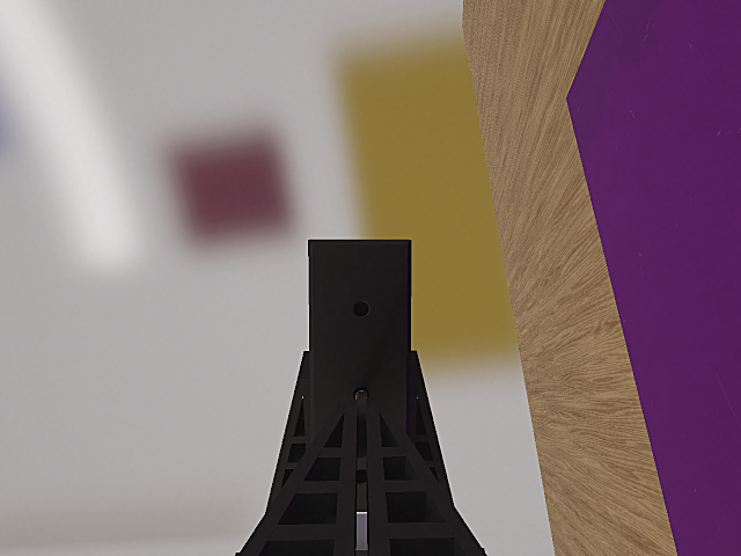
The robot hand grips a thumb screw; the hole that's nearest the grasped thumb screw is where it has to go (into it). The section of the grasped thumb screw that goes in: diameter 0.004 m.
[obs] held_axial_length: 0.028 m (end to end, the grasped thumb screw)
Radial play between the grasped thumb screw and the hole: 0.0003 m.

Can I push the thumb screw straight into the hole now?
Yes. It's lined up and straight, so guide it straight in.

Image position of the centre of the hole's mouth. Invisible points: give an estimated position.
[361, 394]

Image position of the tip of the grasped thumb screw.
[361, 395]

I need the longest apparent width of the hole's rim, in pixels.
15 px

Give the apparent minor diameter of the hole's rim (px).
14 px

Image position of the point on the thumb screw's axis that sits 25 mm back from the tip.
[361, 429]

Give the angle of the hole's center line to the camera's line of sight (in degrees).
20°

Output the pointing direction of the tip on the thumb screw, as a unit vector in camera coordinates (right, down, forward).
[-0.03, -0.09, 1.00]

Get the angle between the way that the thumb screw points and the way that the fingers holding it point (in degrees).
10°

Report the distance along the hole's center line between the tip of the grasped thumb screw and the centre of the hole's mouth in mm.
0.2 mm

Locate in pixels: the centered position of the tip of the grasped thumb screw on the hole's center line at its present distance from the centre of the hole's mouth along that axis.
[361, 394]

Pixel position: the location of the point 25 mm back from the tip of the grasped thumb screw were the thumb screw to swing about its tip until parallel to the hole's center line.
[361, 429]

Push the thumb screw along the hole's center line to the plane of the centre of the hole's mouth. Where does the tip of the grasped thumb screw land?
[361, 395]

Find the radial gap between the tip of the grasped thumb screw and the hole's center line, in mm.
0.3 mm
